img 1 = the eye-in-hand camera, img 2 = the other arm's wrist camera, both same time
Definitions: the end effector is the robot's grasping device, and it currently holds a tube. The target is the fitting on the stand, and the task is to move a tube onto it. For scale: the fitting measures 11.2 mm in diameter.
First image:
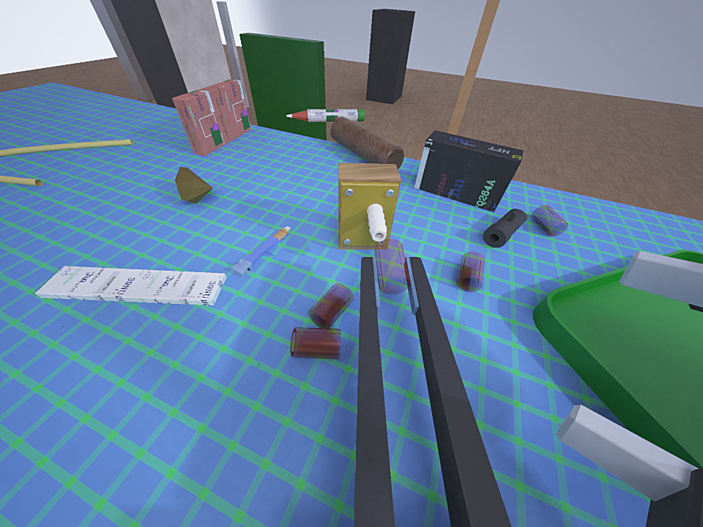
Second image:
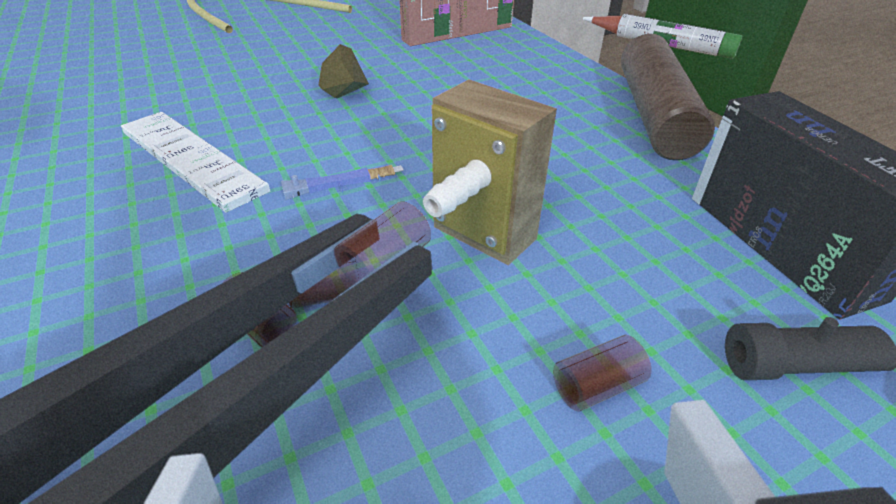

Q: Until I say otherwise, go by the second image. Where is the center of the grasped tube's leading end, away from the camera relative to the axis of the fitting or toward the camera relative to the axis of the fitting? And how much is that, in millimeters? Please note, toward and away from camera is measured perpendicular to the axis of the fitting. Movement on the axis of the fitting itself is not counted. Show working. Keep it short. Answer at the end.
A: The second image: leading end at (412, 223), fitting at (432, 206)
The first image: leading end at (388, 248), fitting at (379, 236)
Let g be the gap along the axis, d the offset away from the second image's camera, and s the offset downward in the second image
s ≈ 0.8 mm
In the second image it looks 8.5 mm out along the axis: 0.79 g + 0.61 d = 8.5
In the first image it looks 4.2 mm across the axis (right is positive): -0.83 d + 0.56 s = 4.2
Solving: g = 14.2 mm, d = -4.5 mm
Answer: 4.5 mm toward

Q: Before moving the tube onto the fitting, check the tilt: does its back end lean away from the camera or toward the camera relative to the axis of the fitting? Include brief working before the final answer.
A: If it were straight, the tube would be seen about 55° from end-on
It's seen about 58° from end-on
Its back end leans 58 - 55 = 3° away from the camera, so its leading end points toward the camera
Answer: Away

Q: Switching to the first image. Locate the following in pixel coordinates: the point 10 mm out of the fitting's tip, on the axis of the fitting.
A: (381, 247)

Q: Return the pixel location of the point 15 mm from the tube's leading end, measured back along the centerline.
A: (391, 268)

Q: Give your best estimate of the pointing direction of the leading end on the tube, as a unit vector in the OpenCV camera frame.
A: [-0.02, -0.77, 0.64]

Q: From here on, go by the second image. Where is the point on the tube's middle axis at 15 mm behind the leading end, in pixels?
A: (380, 247)

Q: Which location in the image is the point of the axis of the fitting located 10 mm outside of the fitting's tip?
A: (413, 219)

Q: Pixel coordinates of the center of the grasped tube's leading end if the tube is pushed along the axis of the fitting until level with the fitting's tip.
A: (440, 203)

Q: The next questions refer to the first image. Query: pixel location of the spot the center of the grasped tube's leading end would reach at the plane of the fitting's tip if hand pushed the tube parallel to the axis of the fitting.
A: (385, 232)

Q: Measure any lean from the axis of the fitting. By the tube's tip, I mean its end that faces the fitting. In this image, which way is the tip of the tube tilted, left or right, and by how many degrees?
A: Right, 2 degrees
